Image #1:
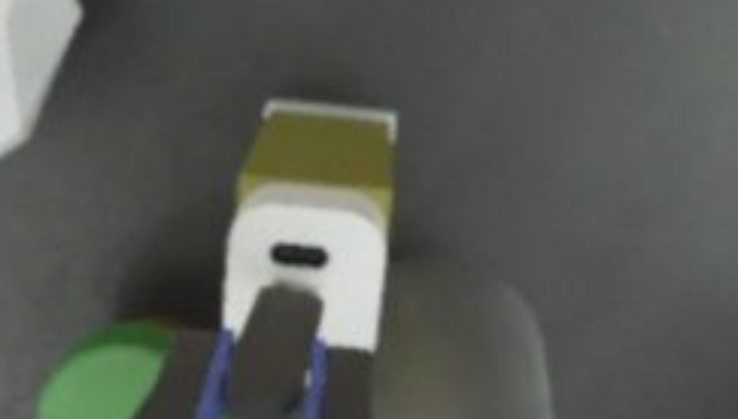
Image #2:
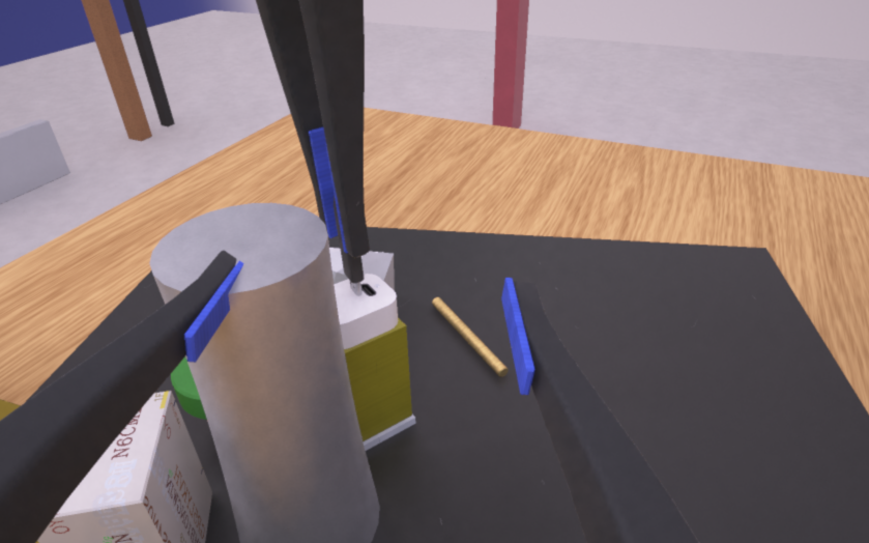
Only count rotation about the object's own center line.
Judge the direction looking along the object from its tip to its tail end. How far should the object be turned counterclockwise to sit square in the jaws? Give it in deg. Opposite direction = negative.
-5
